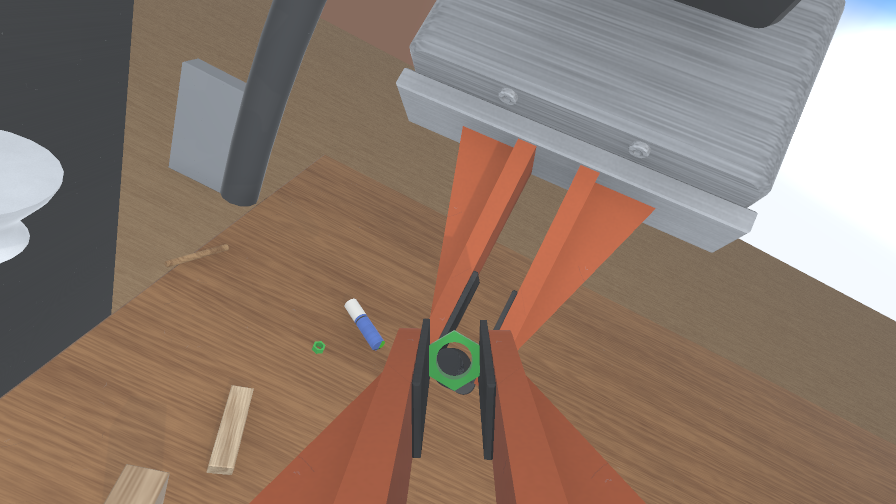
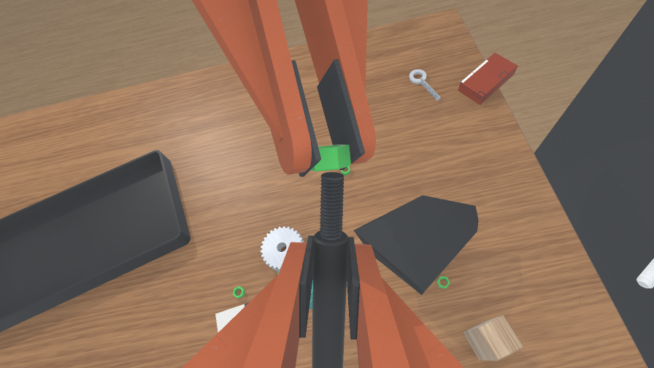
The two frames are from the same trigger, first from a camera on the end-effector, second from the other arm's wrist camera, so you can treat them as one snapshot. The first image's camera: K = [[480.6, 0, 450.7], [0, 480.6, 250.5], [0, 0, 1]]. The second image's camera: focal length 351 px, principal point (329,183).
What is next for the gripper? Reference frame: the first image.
Tilt the gripped object's tail end 3 deg left and 10 deg up in the image, pivoting on its leading end. Move the gripped object 1.5 mm left and 0.7 mm down in the image. Then push it straight on.
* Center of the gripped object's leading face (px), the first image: (454,358)
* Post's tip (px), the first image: (447,362)
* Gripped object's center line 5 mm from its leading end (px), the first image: (454,360)
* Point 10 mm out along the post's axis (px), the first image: (443,358)
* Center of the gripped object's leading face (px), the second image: (328,167)
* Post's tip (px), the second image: (332,175)
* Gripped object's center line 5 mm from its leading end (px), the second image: (326,147)
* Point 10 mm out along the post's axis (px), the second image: (333,135)
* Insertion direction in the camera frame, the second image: [-0.02, 0.95, 0.31]
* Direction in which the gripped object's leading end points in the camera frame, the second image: [0.10, 0.98, 0.17]
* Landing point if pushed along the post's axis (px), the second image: (328,176)
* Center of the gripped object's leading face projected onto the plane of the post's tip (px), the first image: (454,359)
